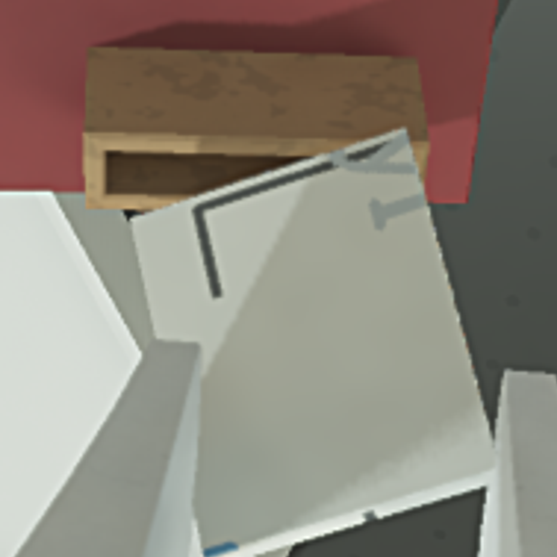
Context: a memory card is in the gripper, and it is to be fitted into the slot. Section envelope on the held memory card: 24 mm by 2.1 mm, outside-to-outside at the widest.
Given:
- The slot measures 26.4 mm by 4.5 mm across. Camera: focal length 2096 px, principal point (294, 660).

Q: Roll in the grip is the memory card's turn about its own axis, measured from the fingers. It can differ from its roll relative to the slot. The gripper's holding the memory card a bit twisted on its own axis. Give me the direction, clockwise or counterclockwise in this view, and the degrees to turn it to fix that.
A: Clockwise, 15°
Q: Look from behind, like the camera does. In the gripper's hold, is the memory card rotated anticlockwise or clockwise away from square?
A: It's rotated anticlockwise by 15 degrees.
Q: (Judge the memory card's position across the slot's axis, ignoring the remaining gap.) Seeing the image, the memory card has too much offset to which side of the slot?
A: The right
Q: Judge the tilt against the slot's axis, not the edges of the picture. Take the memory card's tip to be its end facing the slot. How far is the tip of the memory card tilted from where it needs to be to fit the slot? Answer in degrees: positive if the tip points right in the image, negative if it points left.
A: -9°
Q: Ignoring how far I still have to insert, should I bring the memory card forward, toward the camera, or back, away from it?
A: I should bring it back.
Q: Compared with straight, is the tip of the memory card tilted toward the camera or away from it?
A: The tip is tilted 21° toward the camera.
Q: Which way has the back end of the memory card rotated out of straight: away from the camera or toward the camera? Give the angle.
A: Away from the camera, 21°
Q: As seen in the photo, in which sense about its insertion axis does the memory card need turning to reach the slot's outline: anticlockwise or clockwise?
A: clockwise
